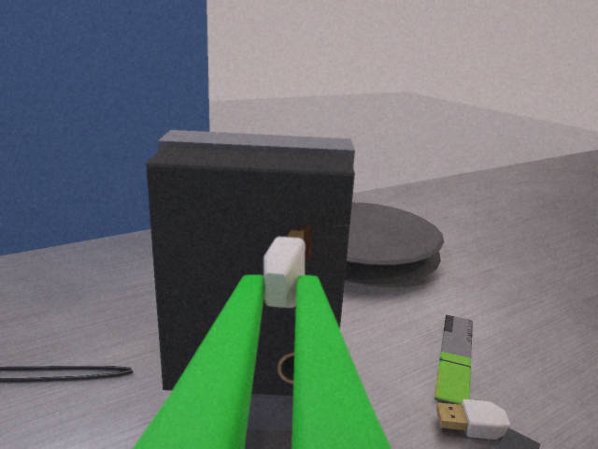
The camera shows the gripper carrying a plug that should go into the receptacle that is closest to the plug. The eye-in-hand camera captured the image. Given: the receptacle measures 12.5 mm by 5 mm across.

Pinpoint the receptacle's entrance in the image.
(304, 242)
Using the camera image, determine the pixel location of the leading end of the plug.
(296, 247)
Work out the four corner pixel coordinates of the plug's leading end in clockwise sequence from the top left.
(290, 229), (303, 230), (303, 264), (290, 263)
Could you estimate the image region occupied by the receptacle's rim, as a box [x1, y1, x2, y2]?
[295, 225, 312, 259]
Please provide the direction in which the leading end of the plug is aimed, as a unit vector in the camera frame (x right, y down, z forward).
[0.18, -0.33, 0.93]
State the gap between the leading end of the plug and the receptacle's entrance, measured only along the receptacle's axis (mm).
2.7
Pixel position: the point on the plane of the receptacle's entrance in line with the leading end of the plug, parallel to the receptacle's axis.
(297, 243)
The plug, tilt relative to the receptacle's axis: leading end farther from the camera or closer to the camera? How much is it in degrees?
3° farther
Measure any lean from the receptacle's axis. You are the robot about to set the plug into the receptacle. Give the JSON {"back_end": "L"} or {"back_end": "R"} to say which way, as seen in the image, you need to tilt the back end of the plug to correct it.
{"back_end": "R"}
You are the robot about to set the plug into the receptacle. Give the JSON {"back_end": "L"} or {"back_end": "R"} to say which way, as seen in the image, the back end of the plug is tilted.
{"back_end": "L"}
